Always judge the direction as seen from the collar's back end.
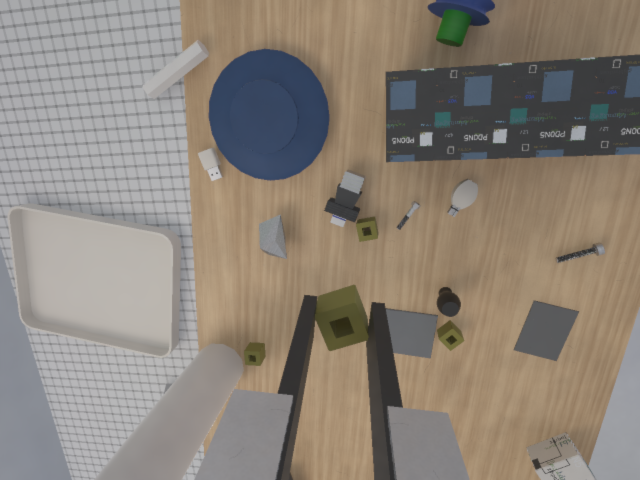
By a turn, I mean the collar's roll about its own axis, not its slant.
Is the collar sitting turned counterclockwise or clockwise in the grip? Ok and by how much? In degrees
25° counterclockwise
